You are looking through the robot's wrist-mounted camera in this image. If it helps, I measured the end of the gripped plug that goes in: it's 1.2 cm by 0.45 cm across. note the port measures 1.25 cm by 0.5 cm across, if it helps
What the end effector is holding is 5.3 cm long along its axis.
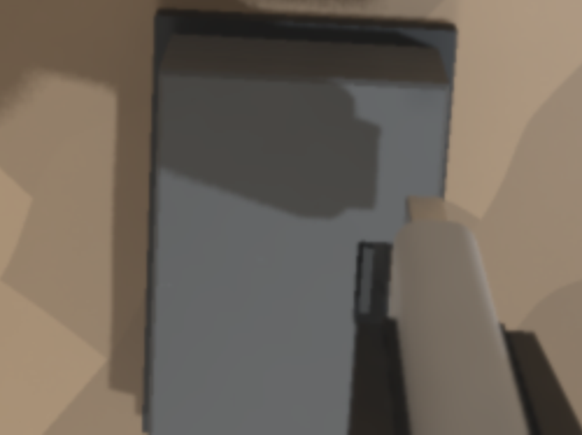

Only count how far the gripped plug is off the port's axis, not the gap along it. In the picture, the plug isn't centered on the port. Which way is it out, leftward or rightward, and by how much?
Rightward, 6.8 mm
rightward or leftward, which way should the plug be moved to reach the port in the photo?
leftward
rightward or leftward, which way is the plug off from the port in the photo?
rightward
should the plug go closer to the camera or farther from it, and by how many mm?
farther from the camera, 13.5 mm
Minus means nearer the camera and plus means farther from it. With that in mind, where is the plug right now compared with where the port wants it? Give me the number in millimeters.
-13.5 mm
